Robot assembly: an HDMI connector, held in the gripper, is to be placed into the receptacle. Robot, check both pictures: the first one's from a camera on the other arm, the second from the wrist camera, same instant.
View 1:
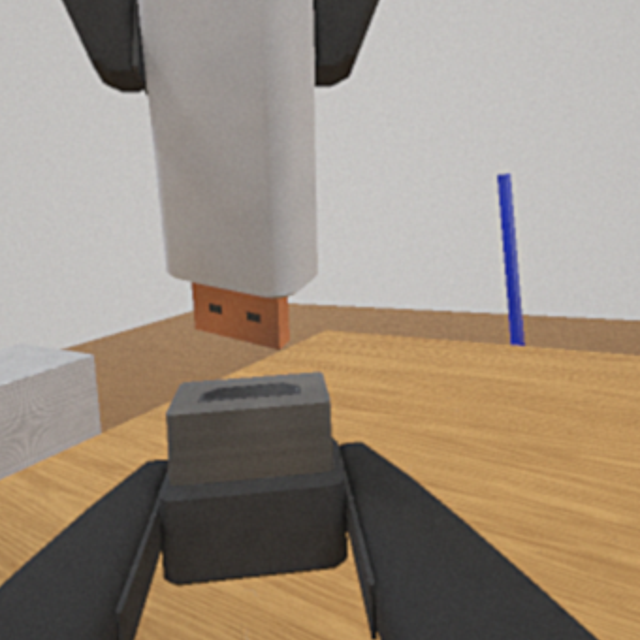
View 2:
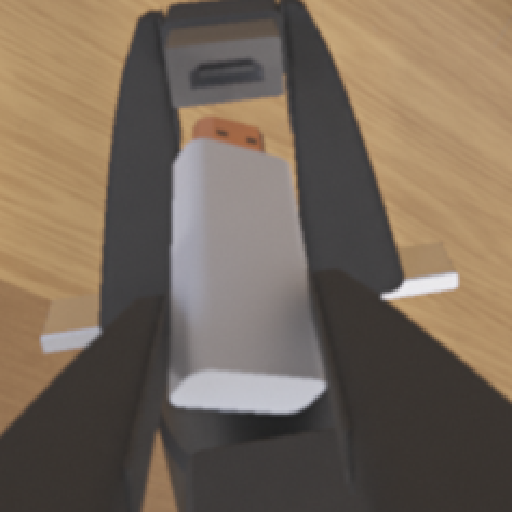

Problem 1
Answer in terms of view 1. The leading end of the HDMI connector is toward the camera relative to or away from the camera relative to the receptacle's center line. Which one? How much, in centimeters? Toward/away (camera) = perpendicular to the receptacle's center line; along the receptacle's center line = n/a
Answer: toward, 0.68 cm
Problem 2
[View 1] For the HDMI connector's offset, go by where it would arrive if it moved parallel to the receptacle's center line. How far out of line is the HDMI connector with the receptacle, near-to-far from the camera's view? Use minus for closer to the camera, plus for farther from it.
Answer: -6.8 mm
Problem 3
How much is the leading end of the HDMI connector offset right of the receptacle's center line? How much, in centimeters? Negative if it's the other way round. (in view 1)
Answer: -0.04
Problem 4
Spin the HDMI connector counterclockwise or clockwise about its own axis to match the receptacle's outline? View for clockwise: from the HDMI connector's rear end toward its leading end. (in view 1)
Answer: counterclockwise
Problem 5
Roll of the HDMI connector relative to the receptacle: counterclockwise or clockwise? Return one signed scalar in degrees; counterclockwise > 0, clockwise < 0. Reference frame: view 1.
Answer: -31
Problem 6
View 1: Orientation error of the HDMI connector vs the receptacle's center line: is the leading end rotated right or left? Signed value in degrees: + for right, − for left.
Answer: 1
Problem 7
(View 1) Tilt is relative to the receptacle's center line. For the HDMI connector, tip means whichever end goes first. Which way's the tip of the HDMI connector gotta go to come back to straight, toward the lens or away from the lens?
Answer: Toward
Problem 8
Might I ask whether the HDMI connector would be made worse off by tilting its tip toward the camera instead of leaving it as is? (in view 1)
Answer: No
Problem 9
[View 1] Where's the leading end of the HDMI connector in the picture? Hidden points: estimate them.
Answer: [244, 333]
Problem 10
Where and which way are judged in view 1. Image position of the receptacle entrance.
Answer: [250, 391]
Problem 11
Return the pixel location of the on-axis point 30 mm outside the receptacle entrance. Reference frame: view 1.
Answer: [241, 197]
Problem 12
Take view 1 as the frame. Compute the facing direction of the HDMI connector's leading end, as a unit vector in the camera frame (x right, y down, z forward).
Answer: [0.02, 0.96, 0.28]
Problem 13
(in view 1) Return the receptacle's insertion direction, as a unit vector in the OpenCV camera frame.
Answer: [0.05, 1.00, 0.01]
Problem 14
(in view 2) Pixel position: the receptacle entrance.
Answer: [226, 72]
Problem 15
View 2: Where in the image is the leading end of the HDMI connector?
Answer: [230, 128]
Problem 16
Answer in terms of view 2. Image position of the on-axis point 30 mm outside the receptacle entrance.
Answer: [228, 154]
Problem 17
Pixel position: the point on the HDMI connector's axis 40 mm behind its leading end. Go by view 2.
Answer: [245, 333]
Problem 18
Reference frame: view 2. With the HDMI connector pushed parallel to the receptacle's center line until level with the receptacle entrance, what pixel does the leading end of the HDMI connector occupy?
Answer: [229, 101]
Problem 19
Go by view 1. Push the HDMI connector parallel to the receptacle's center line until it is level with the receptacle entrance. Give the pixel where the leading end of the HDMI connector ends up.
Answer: [248, 408]
